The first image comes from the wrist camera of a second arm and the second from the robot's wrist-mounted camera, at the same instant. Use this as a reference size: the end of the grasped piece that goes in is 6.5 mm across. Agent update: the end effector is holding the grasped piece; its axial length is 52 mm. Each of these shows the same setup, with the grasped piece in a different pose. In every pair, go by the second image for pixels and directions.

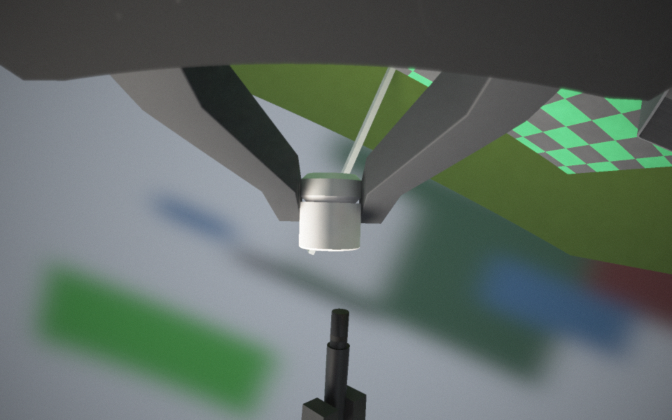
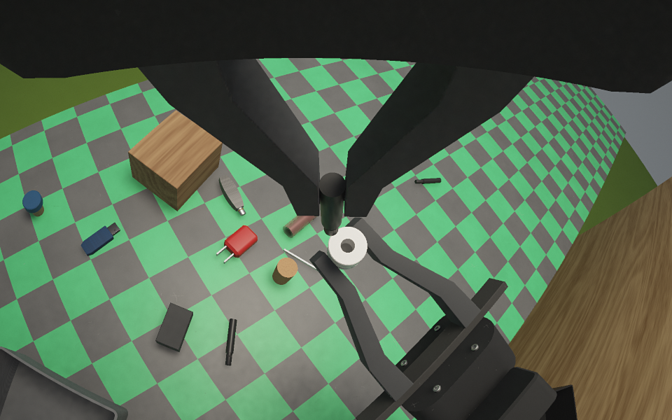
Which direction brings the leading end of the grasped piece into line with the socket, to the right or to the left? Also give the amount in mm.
9 mm right
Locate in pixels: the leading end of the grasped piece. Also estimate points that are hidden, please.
(331, 229)
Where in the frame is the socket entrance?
(347, 245)

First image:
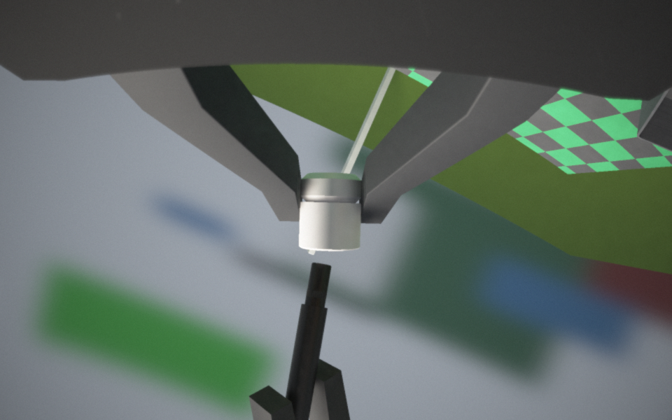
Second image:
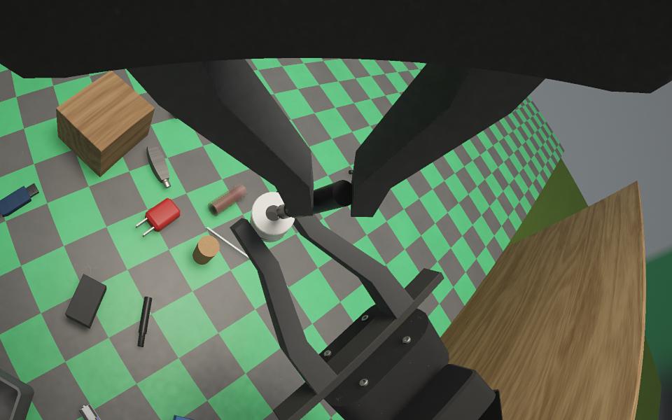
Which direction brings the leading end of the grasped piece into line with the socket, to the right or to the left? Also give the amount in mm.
4 mm left
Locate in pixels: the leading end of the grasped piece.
(282, 211)
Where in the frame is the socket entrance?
(273, 213)

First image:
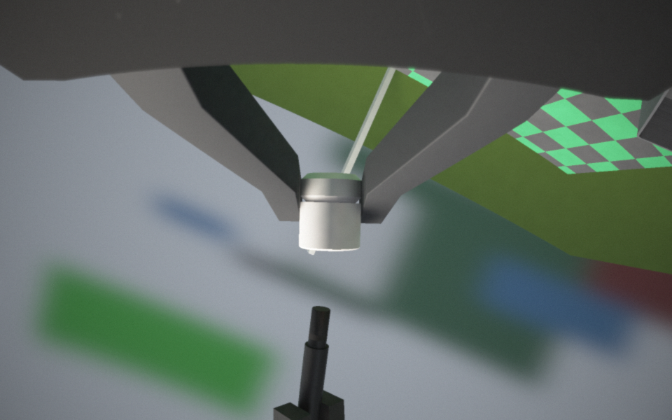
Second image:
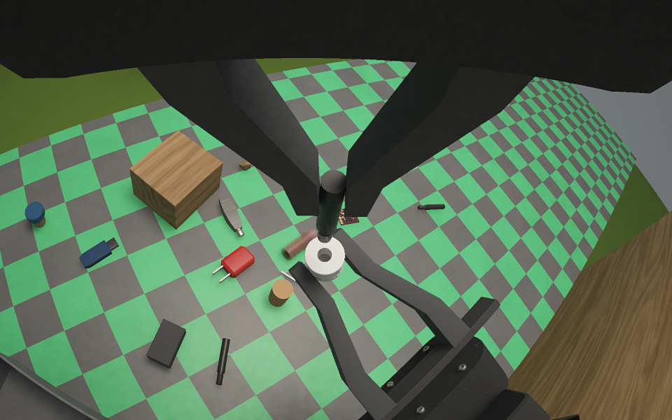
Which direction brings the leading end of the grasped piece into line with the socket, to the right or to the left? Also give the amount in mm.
0 mm
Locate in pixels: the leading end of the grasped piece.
(324, 236)
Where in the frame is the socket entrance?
(324, 254)
